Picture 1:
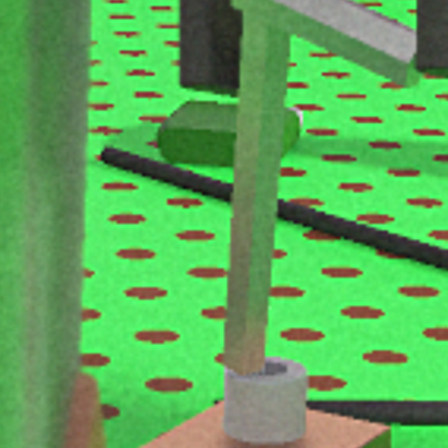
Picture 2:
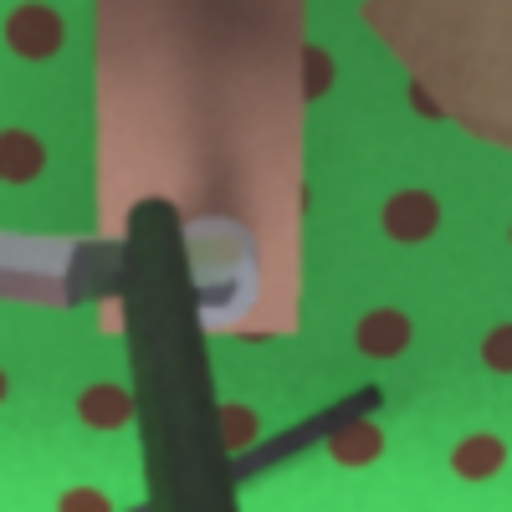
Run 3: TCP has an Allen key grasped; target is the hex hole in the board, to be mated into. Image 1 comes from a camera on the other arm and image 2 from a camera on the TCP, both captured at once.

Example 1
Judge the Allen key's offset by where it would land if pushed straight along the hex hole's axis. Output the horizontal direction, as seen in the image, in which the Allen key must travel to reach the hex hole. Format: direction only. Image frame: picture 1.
right
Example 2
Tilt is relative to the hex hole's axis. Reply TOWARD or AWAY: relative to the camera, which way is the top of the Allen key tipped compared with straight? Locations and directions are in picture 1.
TOWARD
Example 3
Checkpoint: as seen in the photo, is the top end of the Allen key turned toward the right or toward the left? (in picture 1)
right
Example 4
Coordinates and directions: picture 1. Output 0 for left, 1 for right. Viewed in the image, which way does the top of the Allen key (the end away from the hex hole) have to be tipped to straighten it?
0
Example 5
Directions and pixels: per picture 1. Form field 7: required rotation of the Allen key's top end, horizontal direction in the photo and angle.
Left, 2.3°
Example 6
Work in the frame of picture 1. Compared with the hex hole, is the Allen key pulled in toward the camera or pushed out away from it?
Pulled in
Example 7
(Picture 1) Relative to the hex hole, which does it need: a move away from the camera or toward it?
away
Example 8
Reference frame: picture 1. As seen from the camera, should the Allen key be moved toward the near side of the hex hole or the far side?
far
